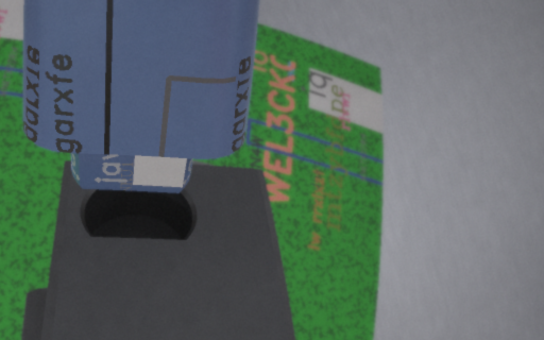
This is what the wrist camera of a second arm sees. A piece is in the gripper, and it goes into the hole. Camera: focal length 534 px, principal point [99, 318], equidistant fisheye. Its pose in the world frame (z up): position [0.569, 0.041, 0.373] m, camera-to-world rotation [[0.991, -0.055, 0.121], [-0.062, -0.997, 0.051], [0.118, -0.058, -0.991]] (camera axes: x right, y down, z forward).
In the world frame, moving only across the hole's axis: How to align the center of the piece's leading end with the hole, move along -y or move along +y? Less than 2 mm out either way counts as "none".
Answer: +y
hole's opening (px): [138, 210]

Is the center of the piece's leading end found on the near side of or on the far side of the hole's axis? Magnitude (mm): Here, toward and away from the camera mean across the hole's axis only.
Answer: near side, 4.1 mm

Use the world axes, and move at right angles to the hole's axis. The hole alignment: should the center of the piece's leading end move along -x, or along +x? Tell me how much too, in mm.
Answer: +x, 2.2 mm

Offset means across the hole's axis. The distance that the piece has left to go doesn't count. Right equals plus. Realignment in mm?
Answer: 1.4 mm

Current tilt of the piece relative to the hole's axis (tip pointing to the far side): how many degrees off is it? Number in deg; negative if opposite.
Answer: -2

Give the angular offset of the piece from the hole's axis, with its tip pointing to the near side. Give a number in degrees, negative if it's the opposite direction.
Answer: +2
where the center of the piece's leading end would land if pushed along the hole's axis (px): [128, 230]
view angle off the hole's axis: 44°
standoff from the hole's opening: 12.1 mm
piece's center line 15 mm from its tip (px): [136, 70]
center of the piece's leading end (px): [130, 169]

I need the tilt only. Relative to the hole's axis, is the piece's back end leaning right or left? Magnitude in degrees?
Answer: right, 1°

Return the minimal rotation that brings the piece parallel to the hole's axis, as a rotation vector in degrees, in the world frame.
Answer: [2, -1, 1]

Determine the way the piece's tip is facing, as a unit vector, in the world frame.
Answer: [0.06, -0.52, -0.85]
